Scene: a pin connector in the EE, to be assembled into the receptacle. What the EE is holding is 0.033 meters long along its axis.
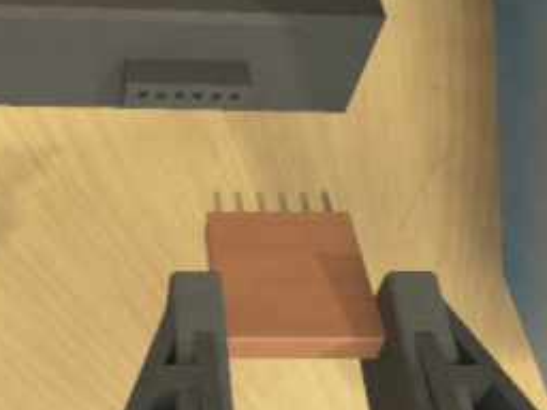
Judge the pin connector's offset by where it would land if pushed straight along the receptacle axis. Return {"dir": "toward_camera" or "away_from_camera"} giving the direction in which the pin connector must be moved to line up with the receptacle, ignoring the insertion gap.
{"dir": "away_from_camera"}
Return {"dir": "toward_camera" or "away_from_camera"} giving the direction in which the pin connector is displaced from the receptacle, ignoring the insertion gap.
{"dir": "toward_camera"}
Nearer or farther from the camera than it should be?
nearer
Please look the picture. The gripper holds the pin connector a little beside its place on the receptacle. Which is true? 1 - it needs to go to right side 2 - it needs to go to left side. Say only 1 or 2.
2
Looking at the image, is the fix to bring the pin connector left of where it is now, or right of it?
The fix is to bring it left.
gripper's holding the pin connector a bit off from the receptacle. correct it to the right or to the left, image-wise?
to the left
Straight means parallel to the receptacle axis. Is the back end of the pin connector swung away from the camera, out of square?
No
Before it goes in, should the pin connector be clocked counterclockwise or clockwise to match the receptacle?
clockwise
